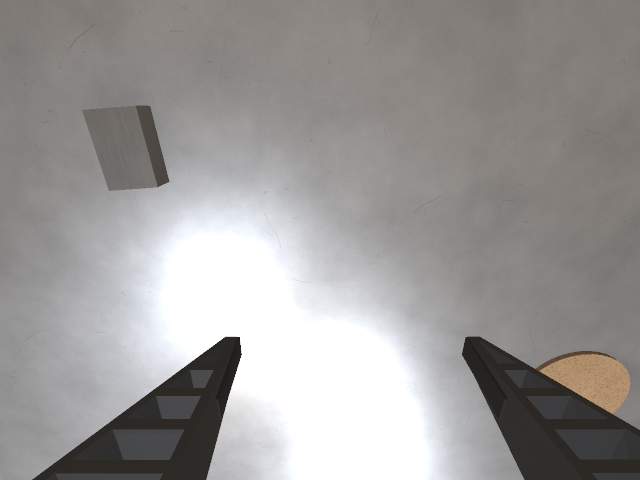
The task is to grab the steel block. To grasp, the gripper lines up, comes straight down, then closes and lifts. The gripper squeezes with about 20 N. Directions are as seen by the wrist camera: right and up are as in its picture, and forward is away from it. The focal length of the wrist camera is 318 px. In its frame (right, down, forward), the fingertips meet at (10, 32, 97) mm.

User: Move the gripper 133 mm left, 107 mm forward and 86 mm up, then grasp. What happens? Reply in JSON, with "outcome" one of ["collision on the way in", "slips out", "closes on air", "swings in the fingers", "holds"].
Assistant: {"outcome": "holds"}

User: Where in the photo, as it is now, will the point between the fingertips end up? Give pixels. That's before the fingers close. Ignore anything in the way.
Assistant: (127, 155)

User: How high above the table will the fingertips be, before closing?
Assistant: 10 mm
